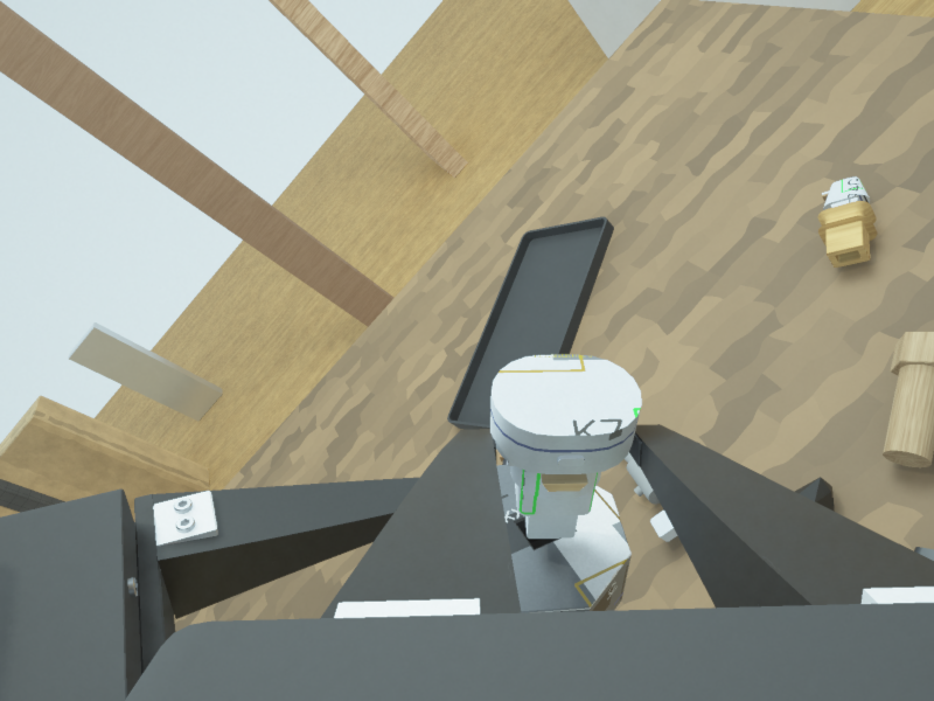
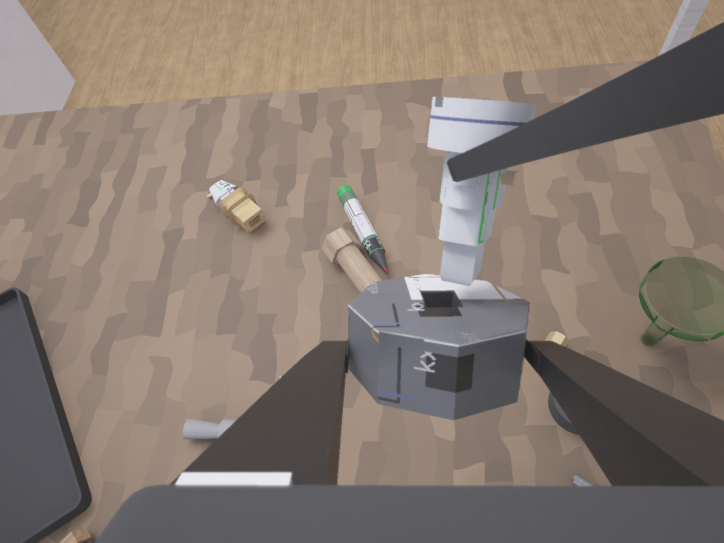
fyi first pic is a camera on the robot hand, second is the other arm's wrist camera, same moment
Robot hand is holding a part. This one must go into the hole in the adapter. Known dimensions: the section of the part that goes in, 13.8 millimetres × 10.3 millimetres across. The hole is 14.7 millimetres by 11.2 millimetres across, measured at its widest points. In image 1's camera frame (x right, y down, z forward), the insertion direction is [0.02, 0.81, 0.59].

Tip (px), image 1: x=548, y=525
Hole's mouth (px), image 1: x=545, y=526
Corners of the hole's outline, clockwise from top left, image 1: x=516, y=522, x=555, y=505, x=574, y=530, x=534, y=548
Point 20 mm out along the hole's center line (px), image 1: x=548, y=482
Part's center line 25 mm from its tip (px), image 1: x=555, y=471
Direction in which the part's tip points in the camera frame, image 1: [0.00, 0.76, 0.65]
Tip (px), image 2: x=459, y=278
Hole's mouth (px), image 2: x=440, y=298
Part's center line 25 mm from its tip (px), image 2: x=470, y=203
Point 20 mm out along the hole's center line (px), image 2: x=443, y=241
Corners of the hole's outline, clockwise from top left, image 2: x=421, y=291, x=452, y=290, x=461, y=306, x=427, y=306
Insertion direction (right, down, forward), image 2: [0.00, 0.95, 0.31]
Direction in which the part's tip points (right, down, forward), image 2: [-0.07, 0.94, 0.32]
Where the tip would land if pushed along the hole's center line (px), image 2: x=458, y=301
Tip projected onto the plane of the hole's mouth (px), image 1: x=546, y=542

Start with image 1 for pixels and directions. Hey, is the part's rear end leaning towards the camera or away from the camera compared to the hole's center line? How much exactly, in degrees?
4 degrees towards

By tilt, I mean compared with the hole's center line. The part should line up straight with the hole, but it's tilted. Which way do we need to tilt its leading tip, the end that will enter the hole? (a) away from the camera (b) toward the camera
b

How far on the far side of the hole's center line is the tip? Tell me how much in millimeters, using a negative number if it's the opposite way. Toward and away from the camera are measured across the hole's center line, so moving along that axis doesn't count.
-6.1

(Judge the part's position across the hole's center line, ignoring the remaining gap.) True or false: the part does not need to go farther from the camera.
False

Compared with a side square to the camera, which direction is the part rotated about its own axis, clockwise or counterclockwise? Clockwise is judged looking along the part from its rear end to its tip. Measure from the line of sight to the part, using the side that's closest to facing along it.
Counterclockwise

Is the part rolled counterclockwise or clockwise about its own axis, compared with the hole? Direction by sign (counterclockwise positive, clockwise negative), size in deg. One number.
-25

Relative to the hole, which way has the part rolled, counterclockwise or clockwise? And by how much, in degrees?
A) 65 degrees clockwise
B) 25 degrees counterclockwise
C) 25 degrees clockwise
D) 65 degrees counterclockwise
C
